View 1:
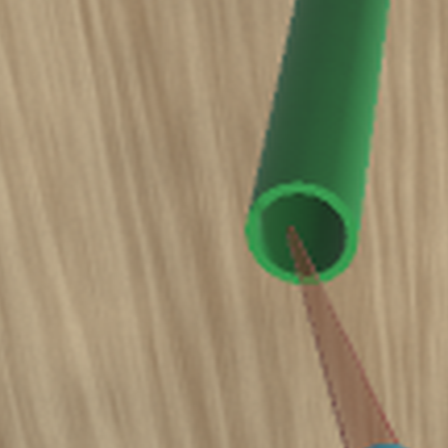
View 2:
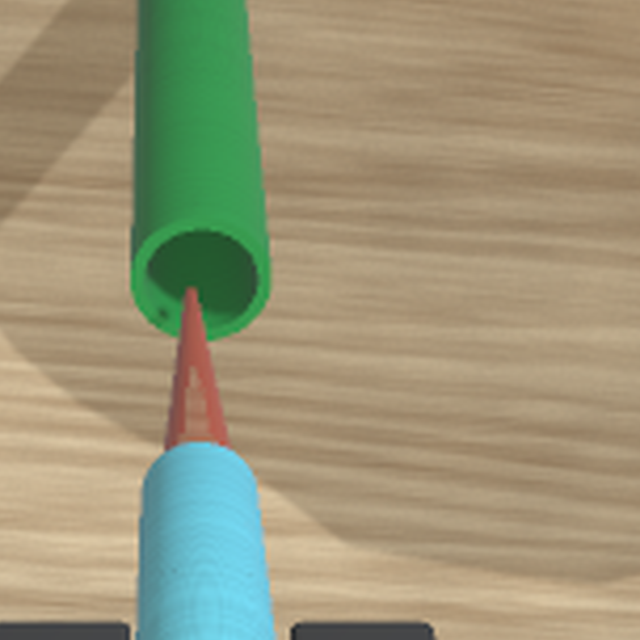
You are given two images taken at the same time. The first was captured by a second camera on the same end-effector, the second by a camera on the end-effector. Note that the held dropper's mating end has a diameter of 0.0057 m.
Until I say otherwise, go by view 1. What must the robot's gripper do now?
Tilt the held dropper's rear end 14° left and 6° away from the camera, pivoting on its leading end. Then guide it straight in.
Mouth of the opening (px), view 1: [302, 235]
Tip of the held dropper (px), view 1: [290, 229]
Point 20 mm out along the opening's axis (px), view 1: [286, 325]
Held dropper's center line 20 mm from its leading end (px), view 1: [320, 311]
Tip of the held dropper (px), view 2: [190, 293]
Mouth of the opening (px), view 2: [201, 280]
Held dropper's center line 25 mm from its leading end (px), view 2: [194, 371]
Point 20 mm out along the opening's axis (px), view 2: [205, 396]
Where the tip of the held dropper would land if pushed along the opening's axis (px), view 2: [190, 291]
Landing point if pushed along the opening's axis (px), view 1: [290, 228]
